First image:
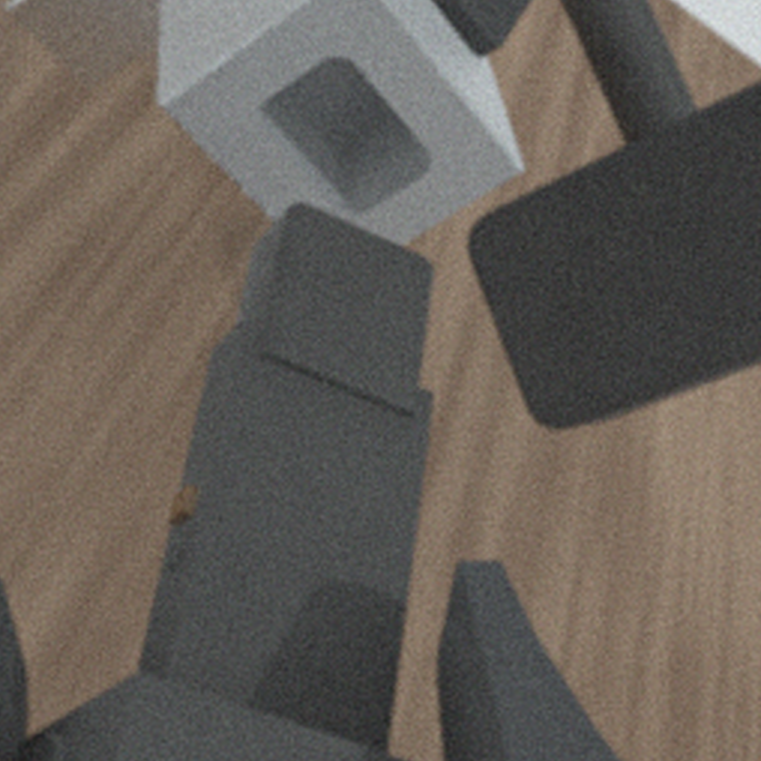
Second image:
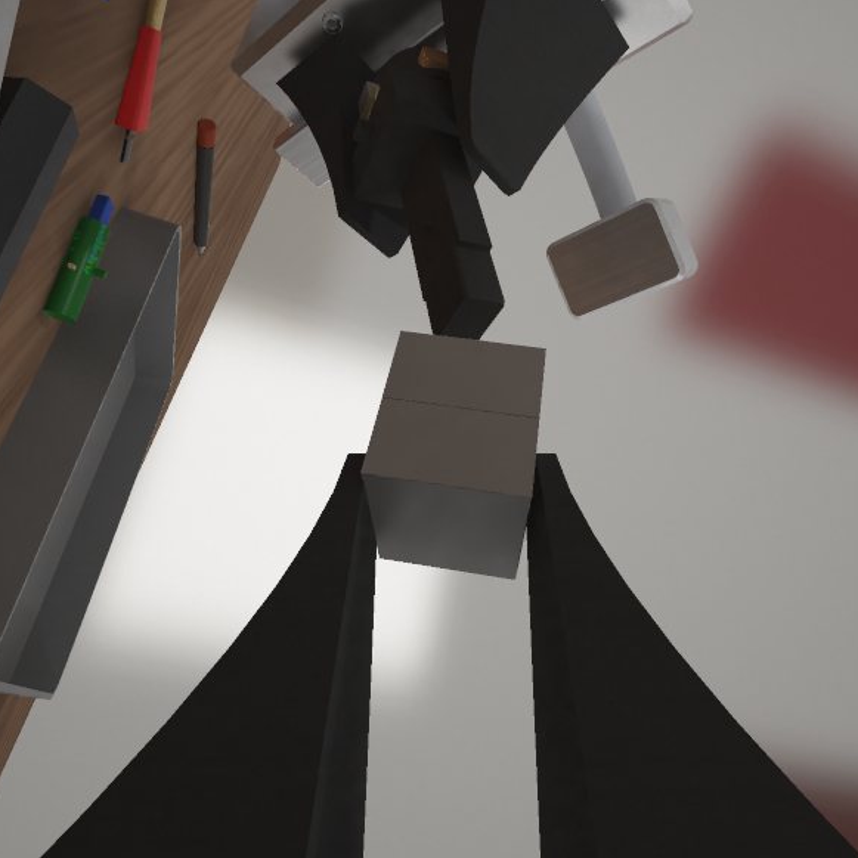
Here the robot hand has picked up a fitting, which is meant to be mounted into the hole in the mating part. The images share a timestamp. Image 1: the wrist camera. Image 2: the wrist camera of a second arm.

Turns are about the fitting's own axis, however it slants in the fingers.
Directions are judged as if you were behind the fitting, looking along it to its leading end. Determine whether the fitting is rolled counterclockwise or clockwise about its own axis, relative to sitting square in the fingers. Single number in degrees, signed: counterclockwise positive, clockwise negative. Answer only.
-25

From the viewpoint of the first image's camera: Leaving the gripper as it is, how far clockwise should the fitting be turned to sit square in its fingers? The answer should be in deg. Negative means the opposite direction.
-25

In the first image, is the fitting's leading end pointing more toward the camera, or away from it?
Away

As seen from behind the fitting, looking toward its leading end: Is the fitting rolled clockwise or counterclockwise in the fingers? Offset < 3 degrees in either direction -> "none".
Clockwise

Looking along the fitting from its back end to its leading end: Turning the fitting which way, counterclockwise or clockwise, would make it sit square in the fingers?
Counterclockwise
